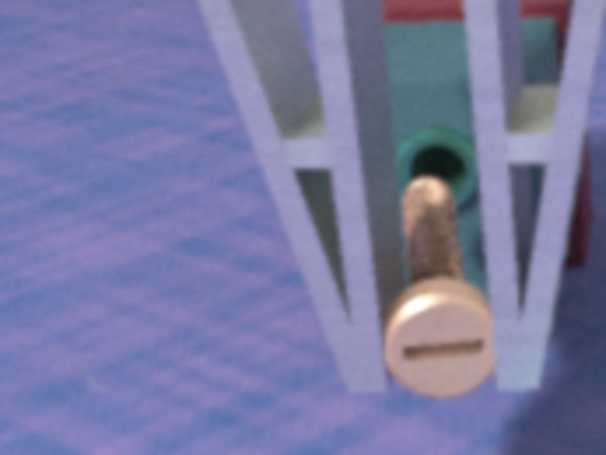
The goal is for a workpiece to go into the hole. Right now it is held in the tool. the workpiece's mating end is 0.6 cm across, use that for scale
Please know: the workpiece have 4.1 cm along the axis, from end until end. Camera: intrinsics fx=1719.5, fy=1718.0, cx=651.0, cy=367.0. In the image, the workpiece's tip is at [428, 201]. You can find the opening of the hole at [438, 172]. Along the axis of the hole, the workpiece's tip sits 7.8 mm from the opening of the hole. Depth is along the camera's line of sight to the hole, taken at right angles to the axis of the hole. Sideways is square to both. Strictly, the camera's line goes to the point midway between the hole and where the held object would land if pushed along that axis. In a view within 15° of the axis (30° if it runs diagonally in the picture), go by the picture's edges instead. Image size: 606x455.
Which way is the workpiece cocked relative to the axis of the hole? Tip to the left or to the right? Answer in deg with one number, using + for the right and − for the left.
-10

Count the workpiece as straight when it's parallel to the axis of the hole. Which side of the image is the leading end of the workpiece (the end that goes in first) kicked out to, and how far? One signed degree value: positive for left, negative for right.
10°

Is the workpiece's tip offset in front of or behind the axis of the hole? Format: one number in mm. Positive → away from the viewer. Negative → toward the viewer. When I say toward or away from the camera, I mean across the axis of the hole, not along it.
1

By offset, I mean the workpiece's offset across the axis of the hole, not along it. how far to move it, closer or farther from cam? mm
closer, 1 mm
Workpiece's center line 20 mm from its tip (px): [435, 266]
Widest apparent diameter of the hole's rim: 59 px
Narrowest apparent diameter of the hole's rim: 54 px
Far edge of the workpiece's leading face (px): [420, 222]
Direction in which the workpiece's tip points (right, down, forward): [-0.15, -0.44, 0.88]
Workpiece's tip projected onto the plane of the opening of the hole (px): [438, 178]
